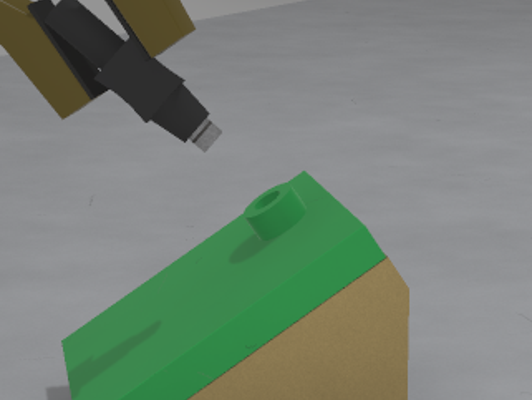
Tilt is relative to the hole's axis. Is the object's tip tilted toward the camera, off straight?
Yes.

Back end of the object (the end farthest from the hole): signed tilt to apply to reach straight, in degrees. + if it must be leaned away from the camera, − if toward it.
-12.2°

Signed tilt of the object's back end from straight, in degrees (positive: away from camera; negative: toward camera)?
+12.2°

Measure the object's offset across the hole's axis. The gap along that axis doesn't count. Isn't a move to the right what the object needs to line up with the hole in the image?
Yes

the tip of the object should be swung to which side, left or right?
left

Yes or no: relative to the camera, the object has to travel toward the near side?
No

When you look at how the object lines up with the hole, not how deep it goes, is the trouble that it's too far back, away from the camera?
No
